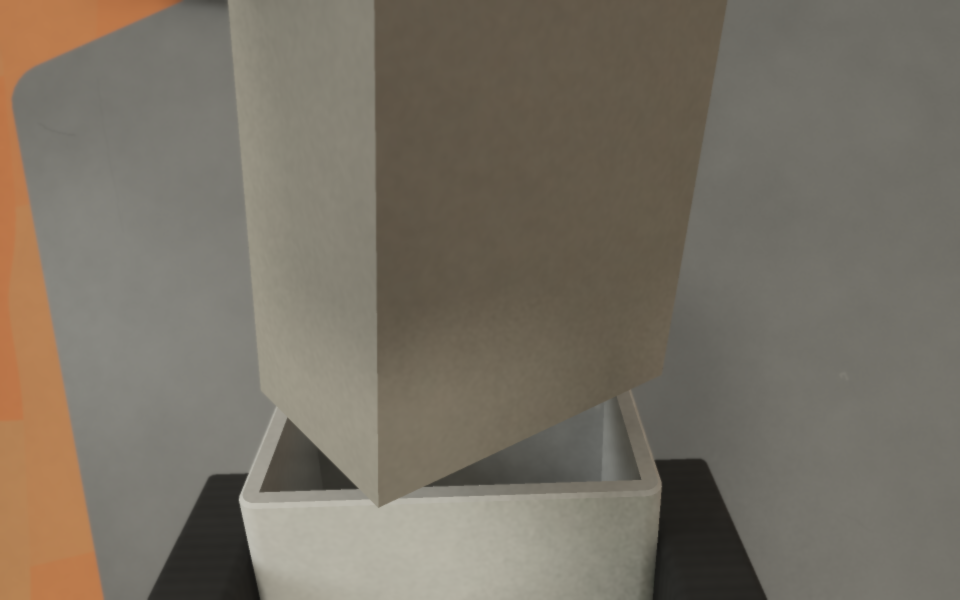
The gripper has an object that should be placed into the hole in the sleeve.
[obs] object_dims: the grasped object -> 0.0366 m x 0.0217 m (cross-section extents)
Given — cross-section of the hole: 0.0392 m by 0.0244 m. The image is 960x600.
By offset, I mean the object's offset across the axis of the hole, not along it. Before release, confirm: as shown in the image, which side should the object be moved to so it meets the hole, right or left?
Left
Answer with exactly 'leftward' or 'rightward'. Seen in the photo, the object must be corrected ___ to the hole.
leftward
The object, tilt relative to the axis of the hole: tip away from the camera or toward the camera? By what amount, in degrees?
1° away
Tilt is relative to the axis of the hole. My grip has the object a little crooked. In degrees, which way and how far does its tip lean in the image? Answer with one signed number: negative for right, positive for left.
5°
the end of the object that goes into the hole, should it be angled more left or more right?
right
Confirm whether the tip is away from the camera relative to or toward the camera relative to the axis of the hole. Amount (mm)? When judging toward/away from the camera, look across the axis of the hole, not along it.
5.9 mm toward
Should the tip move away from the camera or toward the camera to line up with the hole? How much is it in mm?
5.9 mm away
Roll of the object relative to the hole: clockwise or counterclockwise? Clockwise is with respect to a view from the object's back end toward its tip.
Counterclockwise
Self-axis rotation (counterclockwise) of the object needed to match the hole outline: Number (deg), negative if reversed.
-39
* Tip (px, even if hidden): x=468, y=391
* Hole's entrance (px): x=452, y=418
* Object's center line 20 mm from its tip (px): x=478, y=213
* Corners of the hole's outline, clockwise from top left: x=305, y=370, x=605, y=360, x=641, y=479, x=258, y=492
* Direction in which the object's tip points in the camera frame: [-0.05, 0.90, 0.44]
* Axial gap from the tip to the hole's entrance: 7.2 mm
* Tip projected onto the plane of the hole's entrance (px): x=471, y=447
